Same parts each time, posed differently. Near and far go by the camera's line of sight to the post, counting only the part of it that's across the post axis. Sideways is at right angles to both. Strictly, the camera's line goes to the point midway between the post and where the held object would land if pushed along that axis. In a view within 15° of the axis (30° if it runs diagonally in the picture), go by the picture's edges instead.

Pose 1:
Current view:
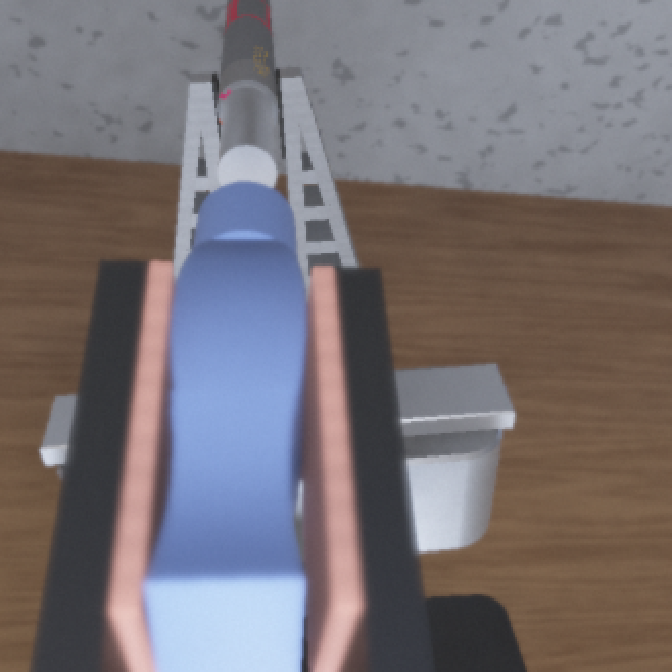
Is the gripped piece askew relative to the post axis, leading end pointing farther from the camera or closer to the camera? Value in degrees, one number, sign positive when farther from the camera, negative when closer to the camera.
0
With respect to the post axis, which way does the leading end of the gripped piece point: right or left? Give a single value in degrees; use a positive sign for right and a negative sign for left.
1
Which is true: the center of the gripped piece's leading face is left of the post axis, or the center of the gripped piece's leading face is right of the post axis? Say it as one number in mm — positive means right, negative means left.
0.0
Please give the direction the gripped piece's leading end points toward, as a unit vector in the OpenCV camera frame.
[-0.07, -0.60, 0.80]

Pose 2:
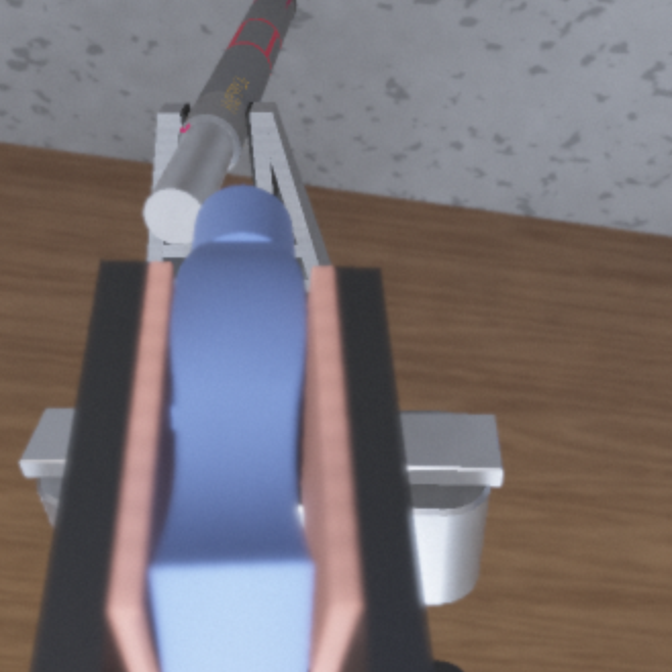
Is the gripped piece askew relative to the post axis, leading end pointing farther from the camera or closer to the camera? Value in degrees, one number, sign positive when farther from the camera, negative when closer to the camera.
4
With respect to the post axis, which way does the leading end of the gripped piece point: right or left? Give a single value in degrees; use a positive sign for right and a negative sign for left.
-7
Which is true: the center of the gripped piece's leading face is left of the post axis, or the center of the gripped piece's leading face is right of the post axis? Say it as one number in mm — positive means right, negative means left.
9.1
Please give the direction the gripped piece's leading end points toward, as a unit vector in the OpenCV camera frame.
[-0.09, -0.58, 0.81]

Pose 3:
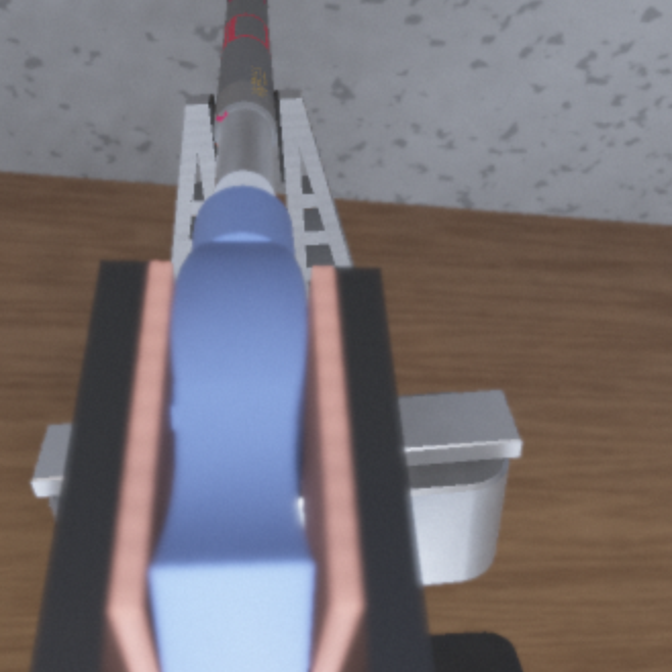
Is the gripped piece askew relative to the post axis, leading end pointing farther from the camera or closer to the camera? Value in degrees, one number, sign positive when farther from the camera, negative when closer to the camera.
0
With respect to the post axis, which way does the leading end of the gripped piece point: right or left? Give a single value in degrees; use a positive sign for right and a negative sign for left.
0
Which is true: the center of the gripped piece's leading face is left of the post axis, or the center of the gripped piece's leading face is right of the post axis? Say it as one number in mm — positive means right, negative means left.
0.0
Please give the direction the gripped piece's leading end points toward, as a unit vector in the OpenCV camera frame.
[-0.09, -0.58, 0.81]

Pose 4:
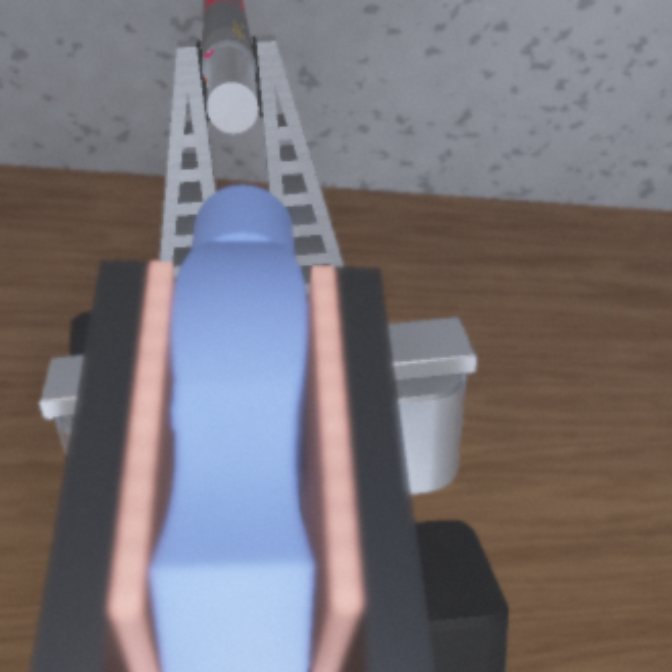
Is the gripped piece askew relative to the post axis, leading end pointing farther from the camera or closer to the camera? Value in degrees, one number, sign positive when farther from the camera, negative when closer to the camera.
-2
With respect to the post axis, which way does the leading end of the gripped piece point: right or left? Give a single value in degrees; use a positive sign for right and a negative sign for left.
3
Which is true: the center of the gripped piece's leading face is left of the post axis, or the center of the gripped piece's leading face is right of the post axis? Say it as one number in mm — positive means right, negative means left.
0.1
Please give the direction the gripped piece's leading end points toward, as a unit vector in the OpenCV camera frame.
[-0.09, -0.58, 0.81]

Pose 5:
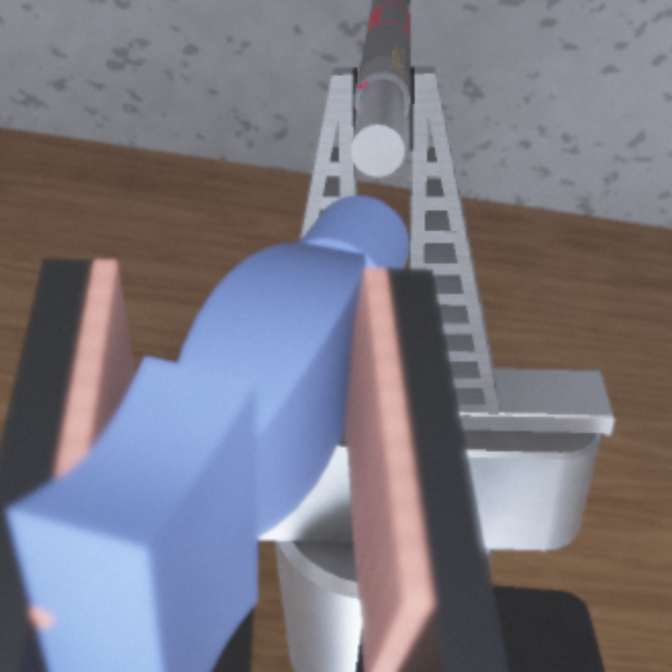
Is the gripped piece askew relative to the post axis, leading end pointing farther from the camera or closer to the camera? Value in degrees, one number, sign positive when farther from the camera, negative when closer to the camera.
0
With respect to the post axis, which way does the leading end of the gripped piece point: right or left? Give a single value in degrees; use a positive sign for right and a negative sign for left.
12
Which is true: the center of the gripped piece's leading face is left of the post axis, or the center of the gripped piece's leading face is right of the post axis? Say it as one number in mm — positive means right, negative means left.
-1.0
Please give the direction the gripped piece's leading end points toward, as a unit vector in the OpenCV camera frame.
[0.29, -0.53, 0.80]

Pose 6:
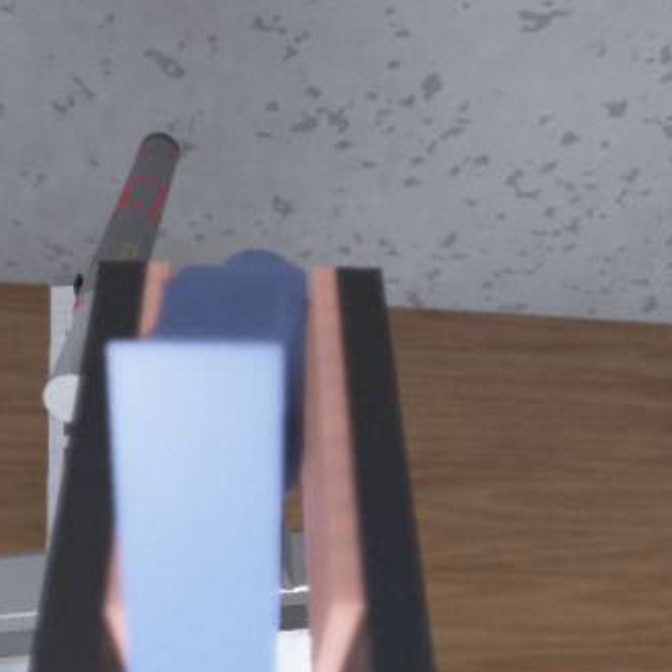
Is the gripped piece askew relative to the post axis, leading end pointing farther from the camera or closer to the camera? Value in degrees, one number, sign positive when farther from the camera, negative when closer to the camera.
13
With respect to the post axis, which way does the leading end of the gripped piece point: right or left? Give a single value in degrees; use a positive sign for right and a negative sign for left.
6
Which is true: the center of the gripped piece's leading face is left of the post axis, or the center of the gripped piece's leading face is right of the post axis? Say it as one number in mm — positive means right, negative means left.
22.1
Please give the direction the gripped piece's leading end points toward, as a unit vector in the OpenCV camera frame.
[-0.04, -0.29, 0.95]

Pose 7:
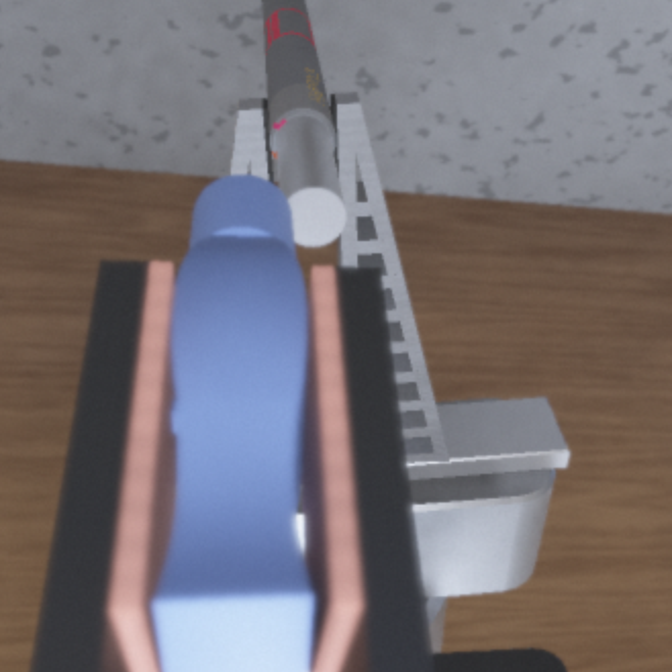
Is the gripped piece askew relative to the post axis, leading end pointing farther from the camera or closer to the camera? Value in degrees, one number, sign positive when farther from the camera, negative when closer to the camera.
-2
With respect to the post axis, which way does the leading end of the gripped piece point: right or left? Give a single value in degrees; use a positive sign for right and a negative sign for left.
0
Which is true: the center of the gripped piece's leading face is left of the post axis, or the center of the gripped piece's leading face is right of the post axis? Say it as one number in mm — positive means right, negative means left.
-9.2
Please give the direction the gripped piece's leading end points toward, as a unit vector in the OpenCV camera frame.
[-0.08, -0.63, 0.77]

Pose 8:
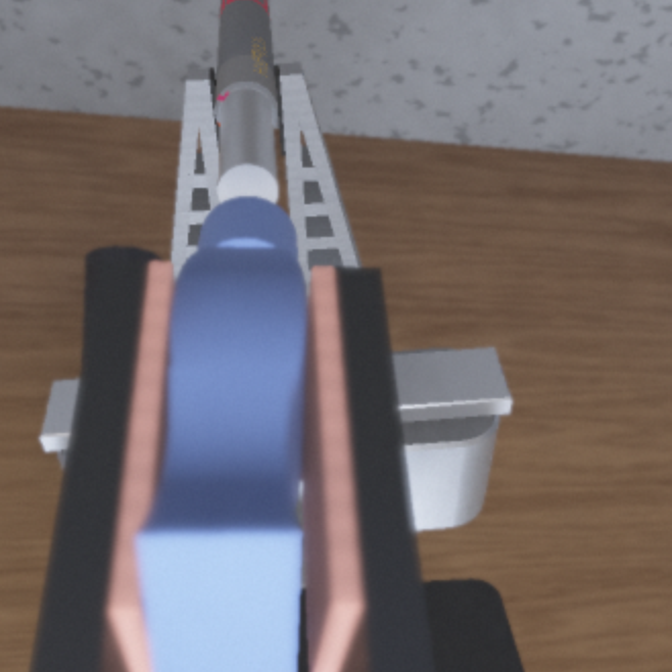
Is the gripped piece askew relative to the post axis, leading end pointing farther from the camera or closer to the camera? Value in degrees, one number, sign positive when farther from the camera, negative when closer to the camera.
9
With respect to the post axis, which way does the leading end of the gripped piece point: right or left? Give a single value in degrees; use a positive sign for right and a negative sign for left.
2
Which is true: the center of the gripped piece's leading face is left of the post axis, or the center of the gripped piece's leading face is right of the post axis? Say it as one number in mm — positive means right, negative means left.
0.0
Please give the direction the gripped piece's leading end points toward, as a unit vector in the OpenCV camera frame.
[-0.07, -0.54, 0.84]
